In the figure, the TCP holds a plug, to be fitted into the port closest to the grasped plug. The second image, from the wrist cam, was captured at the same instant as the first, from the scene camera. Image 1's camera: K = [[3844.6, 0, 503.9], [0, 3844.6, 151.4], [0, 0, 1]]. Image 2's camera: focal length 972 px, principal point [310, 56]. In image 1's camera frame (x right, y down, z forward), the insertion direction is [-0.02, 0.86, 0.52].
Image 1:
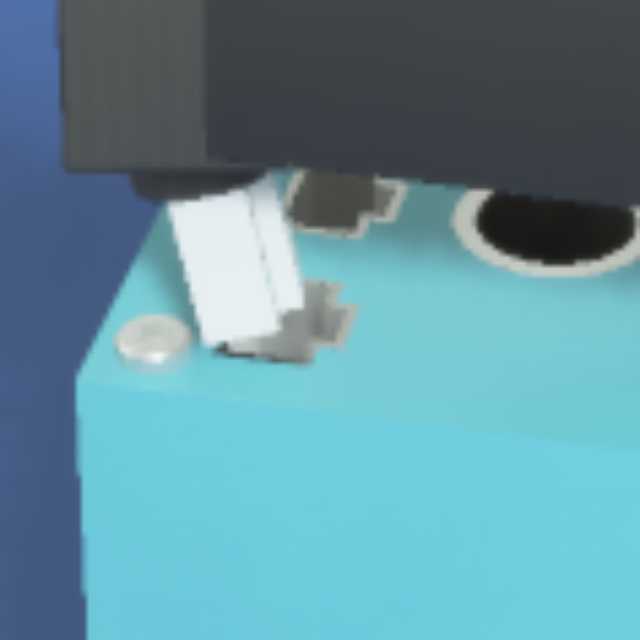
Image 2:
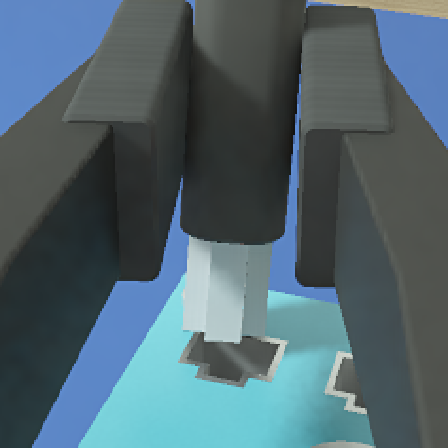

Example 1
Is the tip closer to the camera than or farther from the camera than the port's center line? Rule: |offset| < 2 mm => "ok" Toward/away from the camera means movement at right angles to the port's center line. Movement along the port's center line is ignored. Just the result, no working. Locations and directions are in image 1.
ok

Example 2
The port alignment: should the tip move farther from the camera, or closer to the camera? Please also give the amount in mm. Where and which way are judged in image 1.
farther, 1.5 mm

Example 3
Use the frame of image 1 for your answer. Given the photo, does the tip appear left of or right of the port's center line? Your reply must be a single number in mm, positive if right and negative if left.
-3.2

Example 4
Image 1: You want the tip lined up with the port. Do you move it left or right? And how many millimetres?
right, 3.2 mm

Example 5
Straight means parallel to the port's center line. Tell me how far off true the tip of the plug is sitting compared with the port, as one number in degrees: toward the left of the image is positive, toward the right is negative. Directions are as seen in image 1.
-11.5°

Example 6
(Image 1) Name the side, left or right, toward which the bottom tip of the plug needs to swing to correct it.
left

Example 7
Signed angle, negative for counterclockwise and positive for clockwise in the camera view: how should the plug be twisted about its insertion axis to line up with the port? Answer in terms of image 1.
14.0°

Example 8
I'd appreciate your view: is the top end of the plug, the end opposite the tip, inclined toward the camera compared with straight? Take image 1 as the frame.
No

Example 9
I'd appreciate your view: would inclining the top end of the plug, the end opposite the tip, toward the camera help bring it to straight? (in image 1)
Yes

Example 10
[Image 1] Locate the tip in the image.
[243, 306]

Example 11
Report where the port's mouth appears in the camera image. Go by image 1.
[279, 318]

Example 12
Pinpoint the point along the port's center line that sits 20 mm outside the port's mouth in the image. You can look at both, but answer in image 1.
[277, 124]

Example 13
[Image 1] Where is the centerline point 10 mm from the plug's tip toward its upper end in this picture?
[218, 209]

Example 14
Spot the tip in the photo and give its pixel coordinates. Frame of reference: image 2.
[225, 323]

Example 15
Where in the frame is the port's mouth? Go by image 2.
[233, 351]

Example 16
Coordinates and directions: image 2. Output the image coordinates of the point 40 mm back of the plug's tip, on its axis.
[247, 53]

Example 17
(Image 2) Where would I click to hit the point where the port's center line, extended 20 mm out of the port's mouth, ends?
[234, 233]

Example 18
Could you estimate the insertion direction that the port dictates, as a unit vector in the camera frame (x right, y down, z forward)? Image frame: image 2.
[-0.04, 0.91, 0.40]

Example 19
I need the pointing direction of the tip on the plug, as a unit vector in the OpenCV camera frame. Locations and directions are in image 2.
[-0.09, 0.97, 0.21]

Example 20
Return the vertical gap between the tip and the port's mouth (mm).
2.3 mm

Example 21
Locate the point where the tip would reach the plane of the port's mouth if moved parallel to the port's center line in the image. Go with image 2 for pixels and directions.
[225, 336]

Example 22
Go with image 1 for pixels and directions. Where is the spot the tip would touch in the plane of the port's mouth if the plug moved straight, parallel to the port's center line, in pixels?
[243, 328]

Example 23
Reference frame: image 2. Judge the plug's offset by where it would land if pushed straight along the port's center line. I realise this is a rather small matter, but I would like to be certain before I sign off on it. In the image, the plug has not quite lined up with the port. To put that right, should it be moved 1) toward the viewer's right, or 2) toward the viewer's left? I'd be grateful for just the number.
1

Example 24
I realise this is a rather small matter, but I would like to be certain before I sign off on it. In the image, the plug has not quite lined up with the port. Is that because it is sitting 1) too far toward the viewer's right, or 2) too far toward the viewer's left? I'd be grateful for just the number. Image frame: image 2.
2
